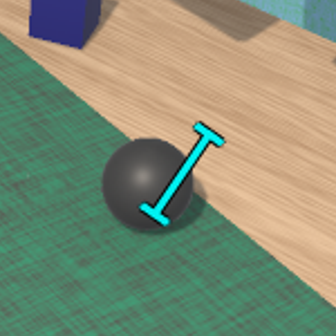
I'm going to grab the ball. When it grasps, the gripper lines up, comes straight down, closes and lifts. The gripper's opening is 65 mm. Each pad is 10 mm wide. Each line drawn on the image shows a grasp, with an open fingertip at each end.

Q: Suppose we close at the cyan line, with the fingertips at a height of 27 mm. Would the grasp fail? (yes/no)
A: yes
